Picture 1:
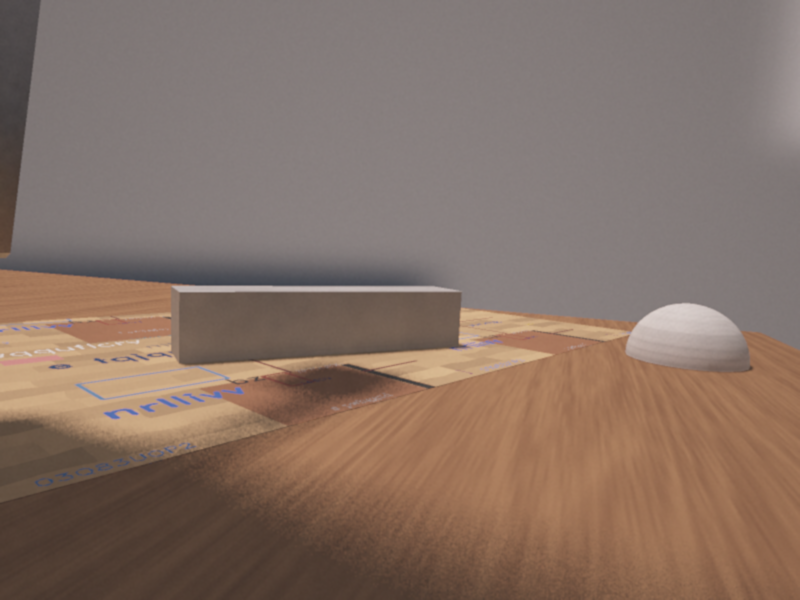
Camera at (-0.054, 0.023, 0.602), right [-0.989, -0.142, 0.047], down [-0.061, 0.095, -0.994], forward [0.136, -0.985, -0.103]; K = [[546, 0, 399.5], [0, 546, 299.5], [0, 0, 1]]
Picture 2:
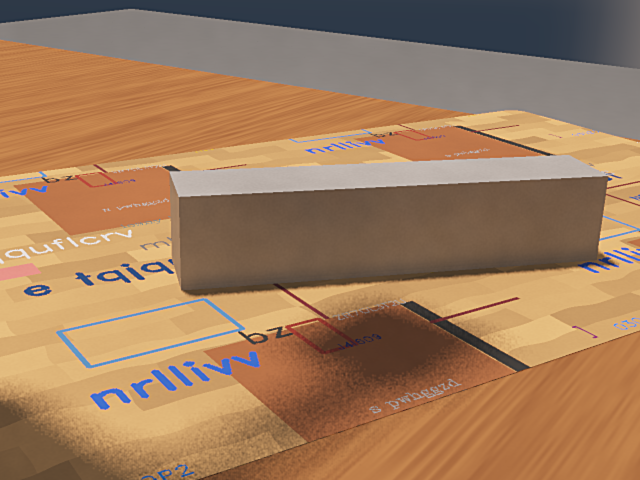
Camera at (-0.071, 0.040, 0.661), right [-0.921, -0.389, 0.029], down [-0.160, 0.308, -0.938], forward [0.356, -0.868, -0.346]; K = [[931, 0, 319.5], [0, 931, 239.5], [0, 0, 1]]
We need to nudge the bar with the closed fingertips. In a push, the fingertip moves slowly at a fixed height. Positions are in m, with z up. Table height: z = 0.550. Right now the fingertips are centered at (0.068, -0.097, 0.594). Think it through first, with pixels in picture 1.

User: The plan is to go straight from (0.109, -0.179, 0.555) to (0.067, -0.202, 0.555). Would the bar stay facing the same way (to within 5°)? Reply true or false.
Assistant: Center of mass: (327, 318)
Path: (75, 342) to (199, 340)
Looking along the push, its line passes 0.002 m right of the center of mass.
That leaves almost no lever to turn it.
Answer: true
